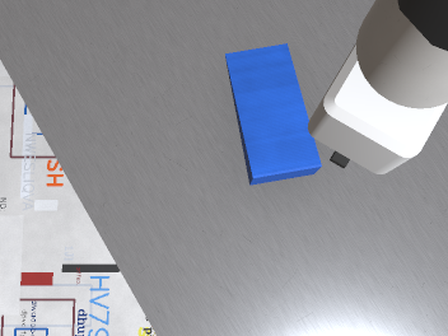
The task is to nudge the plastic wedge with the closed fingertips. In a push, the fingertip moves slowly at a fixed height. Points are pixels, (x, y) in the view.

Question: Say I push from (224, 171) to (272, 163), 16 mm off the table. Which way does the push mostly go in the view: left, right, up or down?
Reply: right

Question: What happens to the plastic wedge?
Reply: It slides, and turns counterclockwise by about 20° (seen from above).
